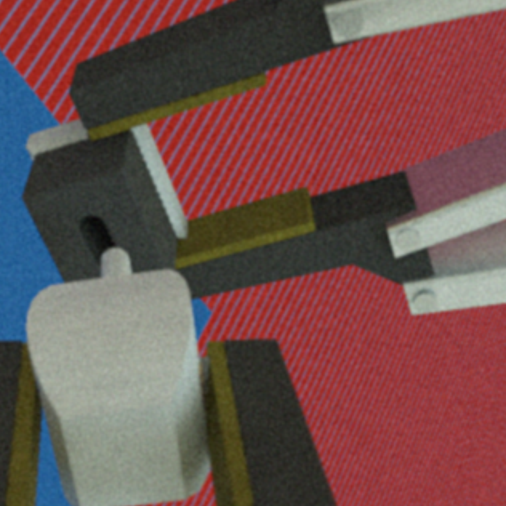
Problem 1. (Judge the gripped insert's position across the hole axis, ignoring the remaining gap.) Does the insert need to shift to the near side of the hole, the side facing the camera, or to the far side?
far
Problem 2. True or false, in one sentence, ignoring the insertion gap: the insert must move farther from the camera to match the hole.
True, it must move farther from the camera.
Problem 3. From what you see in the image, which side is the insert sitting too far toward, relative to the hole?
The right
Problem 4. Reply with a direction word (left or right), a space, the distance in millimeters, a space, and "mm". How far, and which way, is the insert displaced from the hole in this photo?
right 4.1 mm
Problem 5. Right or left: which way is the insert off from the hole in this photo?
It's off to the right.
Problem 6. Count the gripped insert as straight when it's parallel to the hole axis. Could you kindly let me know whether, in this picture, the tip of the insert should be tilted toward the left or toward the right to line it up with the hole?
The tip should be tilted toward the right.
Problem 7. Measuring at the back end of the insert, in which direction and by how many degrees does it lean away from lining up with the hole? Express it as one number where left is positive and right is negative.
-5.3°
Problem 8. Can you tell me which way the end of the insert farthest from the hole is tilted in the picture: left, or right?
Right
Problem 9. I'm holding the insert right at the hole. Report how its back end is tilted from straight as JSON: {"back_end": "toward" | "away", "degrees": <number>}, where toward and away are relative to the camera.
{"back_end": "toward", "degrees": 5.3}
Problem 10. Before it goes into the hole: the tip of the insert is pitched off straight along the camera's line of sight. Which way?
Away from the lens
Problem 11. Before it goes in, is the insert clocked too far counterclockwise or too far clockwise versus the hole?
clockwise
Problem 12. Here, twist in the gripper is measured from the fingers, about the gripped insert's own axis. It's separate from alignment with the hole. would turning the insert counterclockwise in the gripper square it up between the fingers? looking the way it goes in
no
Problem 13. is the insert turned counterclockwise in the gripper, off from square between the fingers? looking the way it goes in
yes
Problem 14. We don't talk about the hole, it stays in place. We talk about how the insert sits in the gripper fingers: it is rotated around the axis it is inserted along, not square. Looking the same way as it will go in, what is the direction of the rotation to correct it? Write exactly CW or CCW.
CW
